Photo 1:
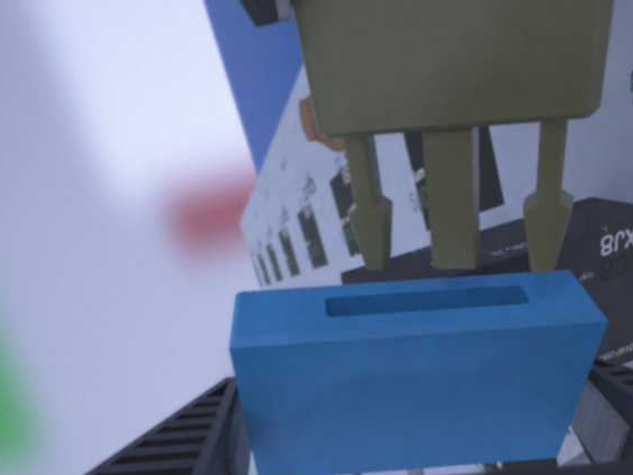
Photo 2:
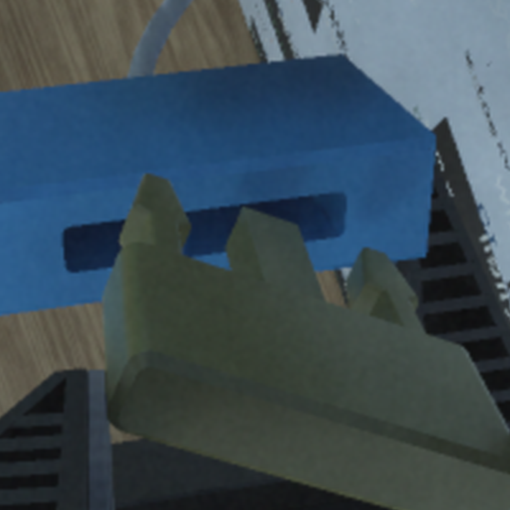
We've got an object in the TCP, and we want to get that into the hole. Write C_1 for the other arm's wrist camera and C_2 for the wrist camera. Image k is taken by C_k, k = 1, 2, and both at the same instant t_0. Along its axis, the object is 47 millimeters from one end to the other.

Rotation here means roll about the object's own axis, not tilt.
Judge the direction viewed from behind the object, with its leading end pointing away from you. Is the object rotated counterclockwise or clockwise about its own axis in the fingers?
clockwise

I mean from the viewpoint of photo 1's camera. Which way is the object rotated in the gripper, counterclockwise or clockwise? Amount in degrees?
clockwise, 23°

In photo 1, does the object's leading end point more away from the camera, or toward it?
away

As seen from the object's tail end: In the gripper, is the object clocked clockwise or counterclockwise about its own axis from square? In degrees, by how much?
clockwise, 23°

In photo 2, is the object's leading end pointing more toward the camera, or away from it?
away
